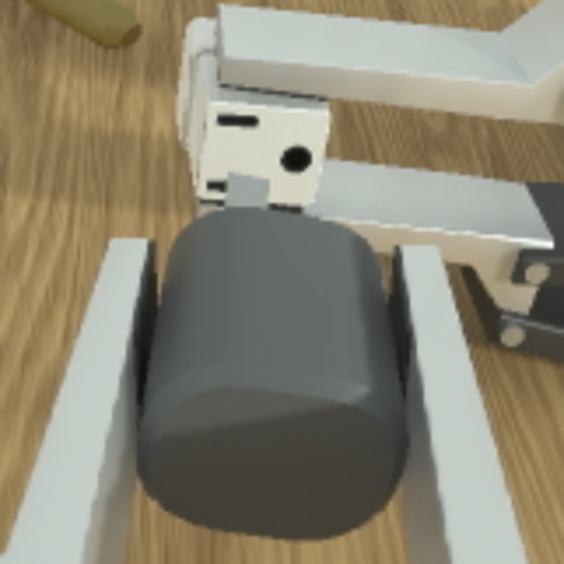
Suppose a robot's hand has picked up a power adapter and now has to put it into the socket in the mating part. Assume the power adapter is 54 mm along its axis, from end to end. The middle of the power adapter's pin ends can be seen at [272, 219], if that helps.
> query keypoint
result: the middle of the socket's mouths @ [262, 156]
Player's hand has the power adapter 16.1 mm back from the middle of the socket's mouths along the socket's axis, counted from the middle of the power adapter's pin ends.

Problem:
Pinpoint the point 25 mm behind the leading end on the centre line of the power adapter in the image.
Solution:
[272, 314]
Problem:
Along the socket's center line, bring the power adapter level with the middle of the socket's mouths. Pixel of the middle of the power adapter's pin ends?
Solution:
[260, 166]
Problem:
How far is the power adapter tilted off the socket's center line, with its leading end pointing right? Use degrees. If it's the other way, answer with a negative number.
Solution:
7
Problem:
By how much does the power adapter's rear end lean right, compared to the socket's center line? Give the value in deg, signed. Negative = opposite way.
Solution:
-7
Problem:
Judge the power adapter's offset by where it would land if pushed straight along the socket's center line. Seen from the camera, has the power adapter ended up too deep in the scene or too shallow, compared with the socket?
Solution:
Too deep
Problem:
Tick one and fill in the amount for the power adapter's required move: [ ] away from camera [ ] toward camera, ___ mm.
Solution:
Toward camera, 1.8 mm
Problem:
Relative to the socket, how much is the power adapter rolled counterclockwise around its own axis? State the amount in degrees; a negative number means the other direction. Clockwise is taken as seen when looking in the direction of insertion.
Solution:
-3
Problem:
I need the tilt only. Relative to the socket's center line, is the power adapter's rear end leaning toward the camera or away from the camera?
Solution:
toward
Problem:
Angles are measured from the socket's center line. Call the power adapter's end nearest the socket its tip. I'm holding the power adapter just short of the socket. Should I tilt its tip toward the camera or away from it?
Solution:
Toward the camera.
